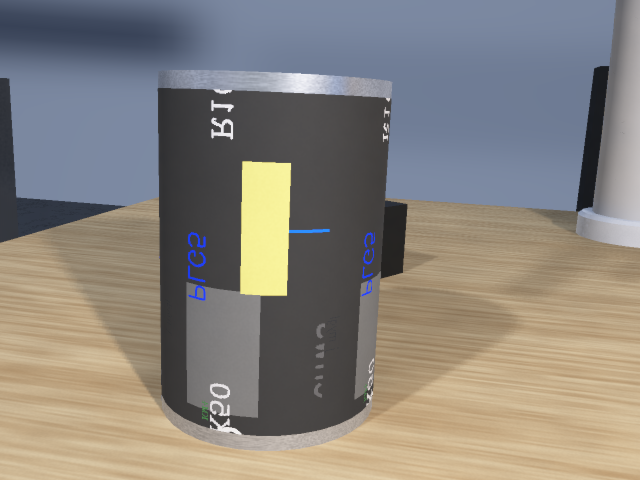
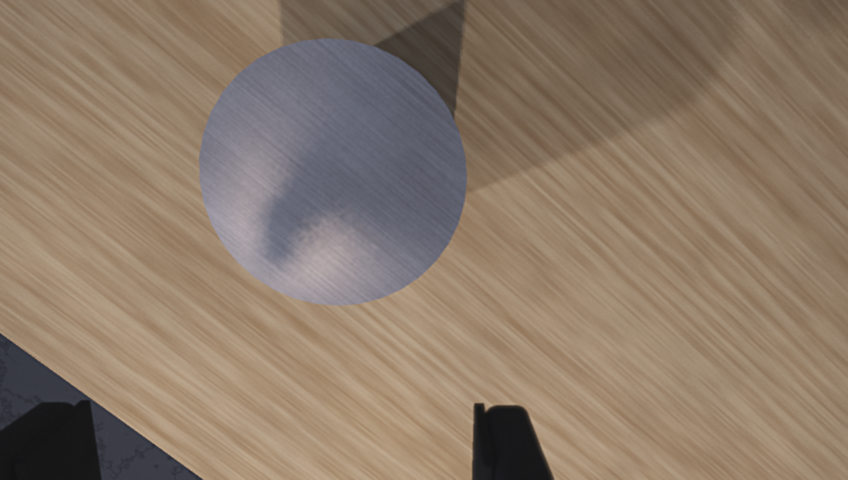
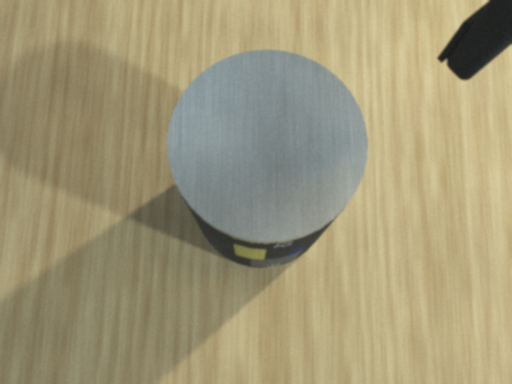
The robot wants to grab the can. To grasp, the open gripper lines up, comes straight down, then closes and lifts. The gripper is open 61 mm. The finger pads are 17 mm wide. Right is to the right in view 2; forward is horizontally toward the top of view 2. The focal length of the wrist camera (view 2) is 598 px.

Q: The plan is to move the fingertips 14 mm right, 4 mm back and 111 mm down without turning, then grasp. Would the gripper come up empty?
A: Yes.

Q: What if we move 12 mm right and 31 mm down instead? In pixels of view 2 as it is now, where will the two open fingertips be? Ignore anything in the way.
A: (229, 364) and (516, 366)

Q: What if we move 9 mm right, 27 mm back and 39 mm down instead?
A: (240, 451) and (497, 453)

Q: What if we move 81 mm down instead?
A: (245, 287) and (452, 288)

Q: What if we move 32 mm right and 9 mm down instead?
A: (306, 418) and (650, 420)
